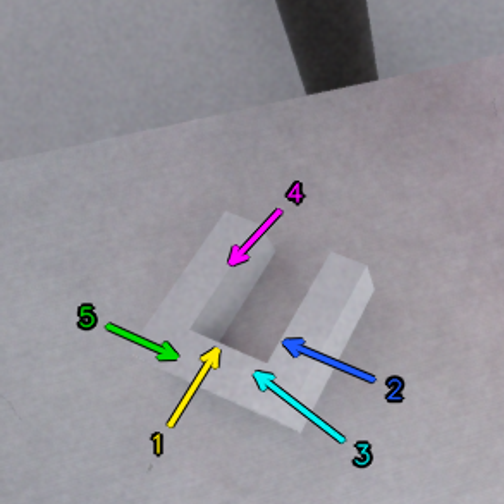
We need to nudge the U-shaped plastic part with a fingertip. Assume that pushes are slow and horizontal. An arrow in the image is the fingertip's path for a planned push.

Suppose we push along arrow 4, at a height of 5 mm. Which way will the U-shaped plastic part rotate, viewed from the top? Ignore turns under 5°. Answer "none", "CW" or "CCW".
CCW
